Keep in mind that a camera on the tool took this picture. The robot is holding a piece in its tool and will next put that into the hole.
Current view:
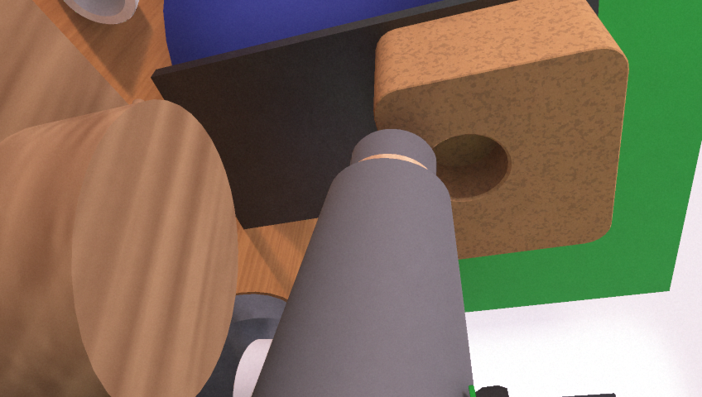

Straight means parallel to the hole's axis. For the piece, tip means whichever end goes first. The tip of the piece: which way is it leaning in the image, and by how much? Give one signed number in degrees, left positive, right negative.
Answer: -5.6°
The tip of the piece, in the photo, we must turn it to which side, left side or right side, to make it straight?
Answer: left
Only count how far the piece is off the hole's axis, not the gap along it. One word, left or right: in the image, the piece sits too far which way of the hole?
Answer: left
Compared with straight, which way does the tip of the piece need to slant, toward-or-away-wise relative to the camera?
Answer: Away from the camera
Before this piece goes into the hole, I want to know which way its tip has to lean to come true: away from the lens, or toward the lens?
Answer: Away from the lens
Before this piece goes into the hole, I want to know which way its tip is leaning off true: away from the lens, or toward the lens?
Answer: Toward the lens
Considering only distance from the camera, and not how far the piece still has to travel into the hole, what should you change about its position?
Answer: Move it farther from the camera
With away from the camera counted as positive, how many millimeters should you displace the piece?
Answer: 11 mm
